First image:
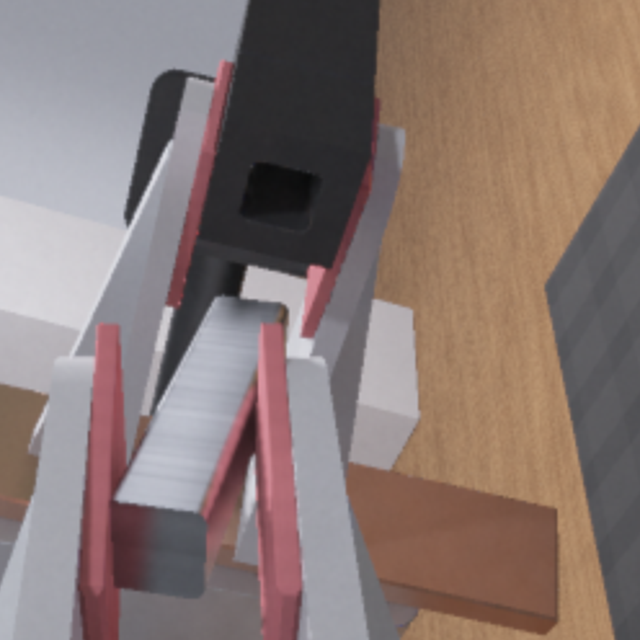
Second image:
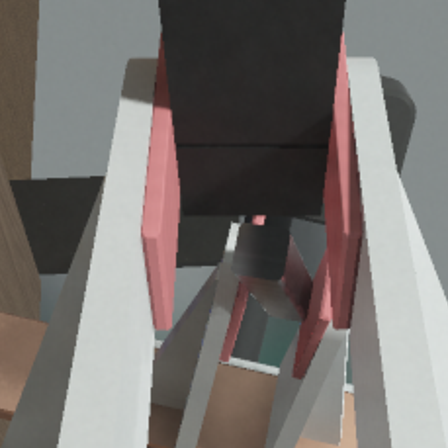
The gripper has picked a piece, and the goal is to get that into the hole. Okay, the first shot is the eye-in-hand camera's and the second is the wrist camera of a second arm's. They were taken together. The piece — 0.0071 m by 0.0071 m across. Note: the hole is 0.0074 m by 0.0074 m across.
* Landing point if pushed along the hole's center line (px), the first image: (270, 195)
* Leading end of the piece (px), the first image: (249, 334)
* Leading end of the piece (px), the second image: (260, 251)
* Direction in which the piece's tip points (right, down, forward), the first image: [0.20, -0.49, 0.85]
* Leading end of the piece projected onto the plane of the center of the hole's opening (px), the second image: (262, 158)
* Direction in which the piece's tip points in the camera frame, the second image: [-0.14, -0.32, -0.94]

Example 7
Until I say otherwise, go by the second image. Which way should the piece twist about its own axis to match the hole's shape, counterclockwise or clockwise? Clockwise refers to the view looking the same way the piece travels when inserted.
Clockwise
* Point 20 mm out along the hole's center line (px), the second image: (252, 244)

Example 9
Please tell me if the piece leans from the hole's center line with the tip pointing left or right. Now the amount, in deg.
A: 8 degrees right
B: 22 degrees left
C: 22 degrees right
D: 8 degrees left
D

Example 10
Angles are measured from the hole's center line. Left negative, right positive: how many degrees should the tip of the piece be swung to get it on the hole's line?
8°
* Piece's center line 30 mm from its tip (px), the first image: (178, 497)

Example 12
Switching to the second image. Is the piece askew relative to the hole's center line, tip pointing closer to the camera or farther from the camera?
Closer

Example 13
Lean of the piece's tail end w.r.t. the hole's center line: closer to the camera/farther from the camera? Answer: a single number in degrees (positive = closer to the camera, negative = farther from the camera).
-16
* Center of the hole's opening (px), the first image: (280, 198)
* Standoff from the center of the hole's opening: 22.1 mm
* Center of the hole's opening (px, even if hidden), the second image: (252, 158)
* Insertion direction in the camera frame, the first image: [0.12, -0.73, 0.67]
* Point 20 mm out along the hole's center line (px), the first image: (263, 323)

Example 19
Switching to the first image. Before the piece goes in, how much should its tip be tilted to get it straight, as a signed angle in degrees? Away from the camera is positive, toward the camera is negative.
-17°

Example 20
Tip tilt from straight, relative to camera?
17° away from the camera.
